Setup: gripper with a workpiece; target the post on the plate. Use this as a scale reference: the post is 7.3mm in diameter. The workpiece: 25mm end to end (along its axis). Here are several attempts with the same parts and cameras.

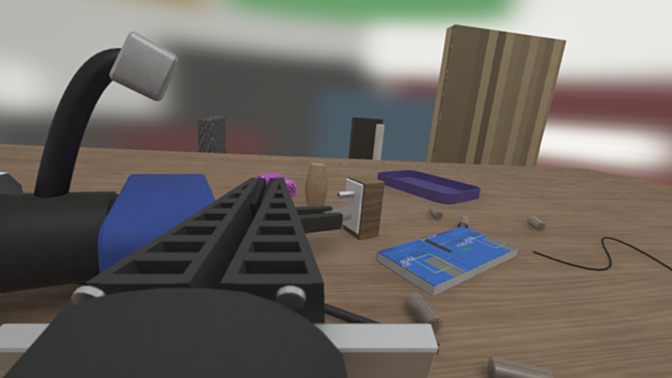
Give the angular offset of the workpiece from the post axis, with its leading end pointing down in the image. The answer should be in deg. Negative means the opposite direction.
-4.8
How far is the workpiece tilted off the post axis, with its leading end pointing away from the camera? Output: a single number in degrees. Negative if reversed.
3.3
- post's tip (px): x=338, y=195
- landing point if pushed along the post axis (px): x=353, y=212

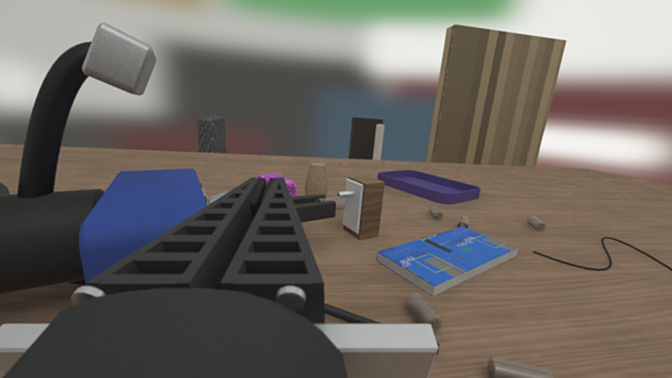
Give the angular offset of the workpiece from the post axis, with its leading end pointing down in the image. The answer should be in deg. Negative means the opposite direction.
0.5
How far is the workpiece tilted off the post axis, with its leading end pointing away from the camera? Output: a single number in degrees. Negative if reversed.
7.8
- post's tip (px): x=338, y=195
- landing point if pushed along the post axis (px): x=352, y=202

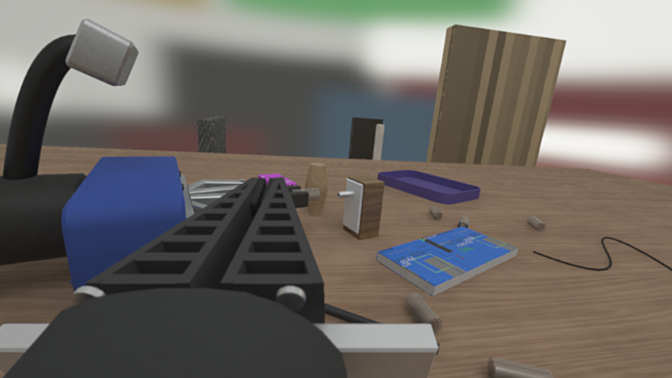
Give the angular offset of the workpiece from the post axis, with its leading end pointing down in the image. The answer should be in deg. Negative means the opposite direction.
0.4
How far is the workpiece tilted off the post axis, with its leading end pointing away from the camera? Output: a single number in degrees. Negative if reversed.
-0.7
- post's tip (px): x=338, y=195
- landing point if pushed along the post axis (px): x=338, y=192

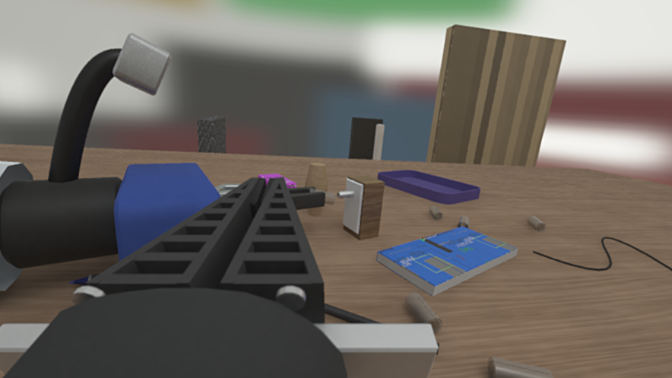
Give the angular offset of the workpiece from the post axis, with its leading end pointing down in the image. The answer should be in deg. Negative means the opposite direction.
15.9
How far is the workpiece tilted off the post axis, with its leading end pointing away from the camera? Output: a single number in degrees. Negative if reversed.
-10.4
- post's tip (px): x=338, y=195
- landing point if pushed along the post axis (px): x=337, y=198

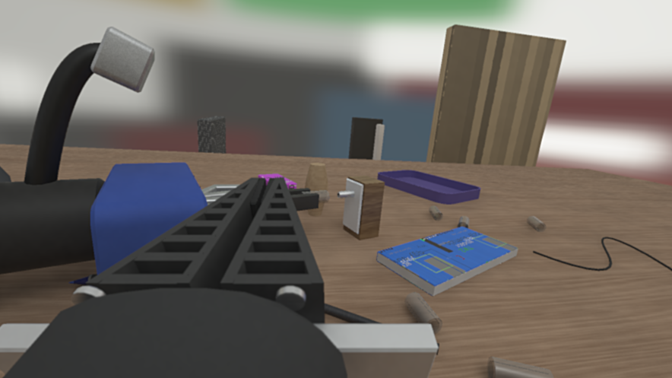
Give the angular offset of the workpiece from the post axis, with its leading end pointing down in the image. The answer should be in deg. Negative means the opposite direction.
0.0
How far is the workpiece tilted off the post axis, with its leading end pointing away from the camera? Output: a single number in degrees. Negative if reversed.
0.0
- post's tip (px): x=338, y=195
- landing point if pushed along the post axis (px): x=338, y=195
